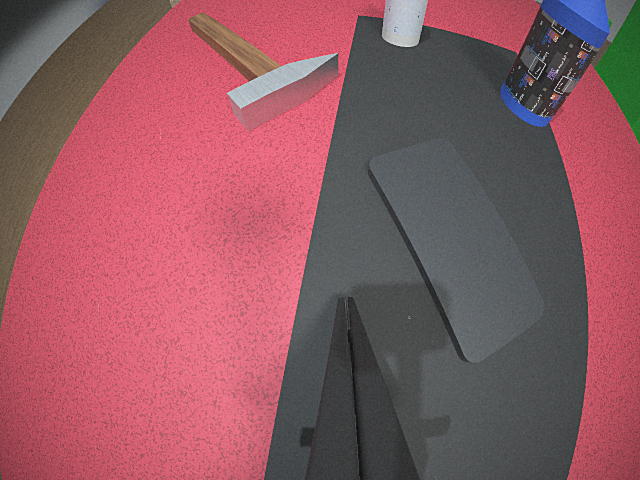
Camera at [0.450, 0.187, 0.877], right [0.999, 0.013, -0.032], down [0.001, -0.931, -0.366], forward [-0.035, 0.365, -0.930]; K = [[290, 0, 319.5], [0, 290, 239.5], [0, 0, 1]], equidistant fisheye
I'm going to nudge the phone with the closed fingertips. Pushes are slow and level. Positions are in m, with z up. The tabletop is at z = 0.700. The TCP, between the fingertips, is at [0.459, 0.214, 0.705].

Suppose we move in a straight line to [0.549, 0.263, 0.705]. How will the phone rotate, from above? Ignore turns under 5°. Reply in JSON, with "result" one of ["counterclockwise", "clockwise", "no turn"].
{"result": "no turn"}

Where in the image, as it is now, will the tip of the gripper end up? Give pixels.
[470, 229]

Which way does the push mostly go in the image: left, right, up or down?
right

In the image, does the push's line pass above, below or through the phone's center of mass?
Through it
